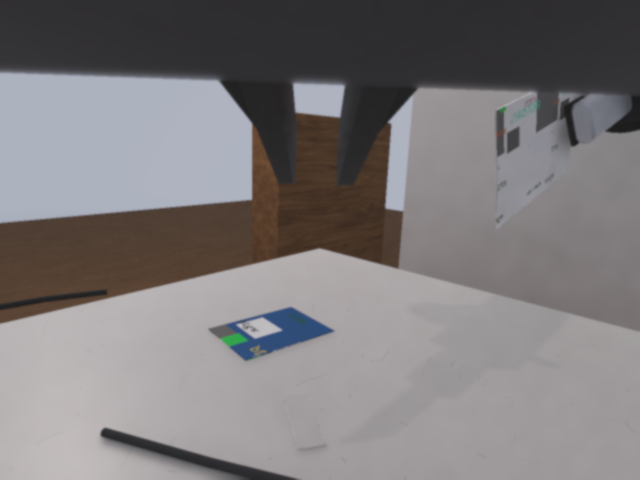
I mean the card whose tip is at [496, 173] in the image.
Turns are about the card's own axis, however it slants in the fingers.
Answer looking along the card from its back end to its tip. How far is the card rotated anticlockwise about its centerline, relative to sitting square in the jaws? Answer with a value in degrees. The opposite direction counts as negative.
13

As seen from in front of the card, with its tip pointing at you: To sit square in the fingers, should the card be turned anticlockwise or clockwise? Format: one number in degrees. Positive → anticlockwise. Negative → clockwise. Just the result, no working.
13

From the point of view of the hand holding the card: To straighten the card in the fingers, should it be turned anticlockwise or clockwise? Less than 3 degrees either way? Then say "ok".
clockwise
